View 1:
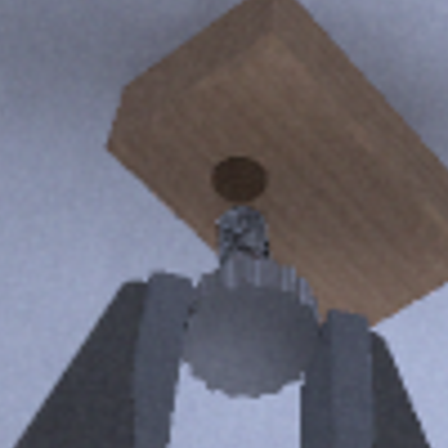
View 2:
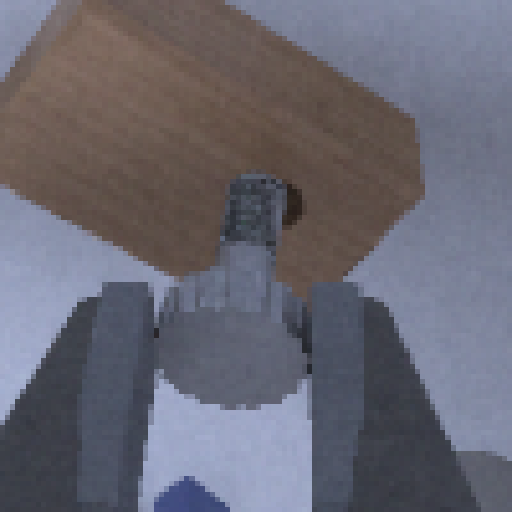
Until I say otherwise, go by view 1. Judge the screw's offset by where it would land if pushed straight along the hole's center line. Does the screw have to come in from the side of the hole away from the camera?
Yes
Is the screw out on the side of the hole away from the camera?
Yes
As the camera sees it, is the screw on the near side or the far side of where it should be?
the far side
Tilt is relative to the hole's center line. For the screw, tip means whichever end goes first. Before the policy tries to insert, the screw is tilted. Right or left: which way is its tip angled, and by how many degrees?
Left, 6 degrees
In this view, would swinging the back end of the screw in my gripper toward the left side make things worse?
No
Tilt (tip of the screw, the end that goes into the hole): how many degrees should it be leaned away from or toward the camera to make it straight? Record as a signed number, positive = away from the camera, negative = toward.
-6°
